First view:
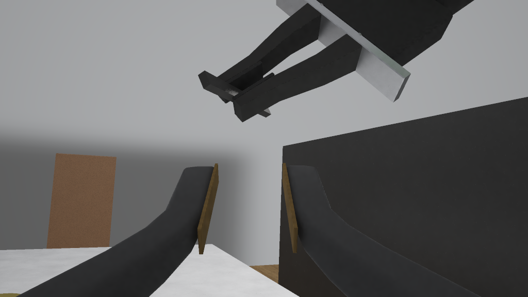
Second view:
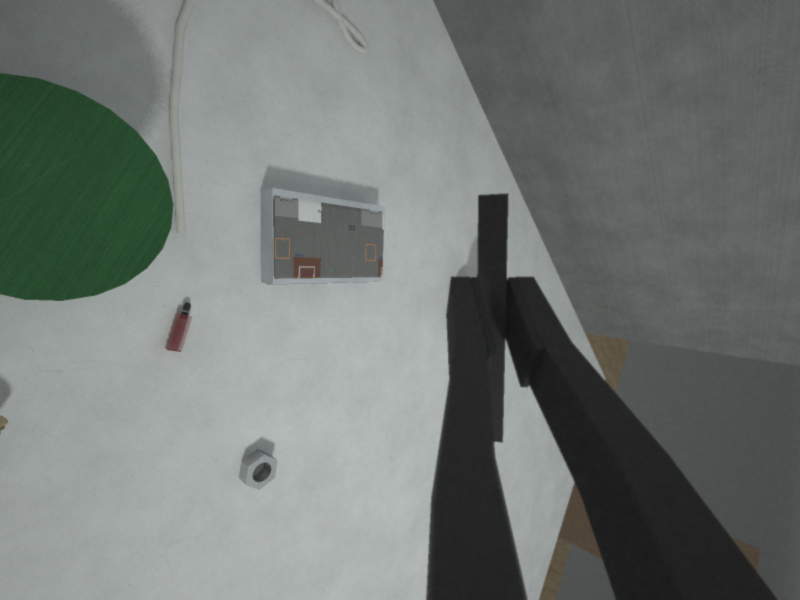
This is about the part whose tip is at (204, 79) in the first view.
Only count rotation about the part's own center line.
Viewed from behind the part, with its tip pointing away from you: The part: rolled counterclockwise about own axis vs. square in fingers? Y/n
yes
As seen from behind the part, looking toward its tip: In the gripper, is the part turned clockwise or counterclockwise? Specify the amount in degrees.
18.3° counterclockwise
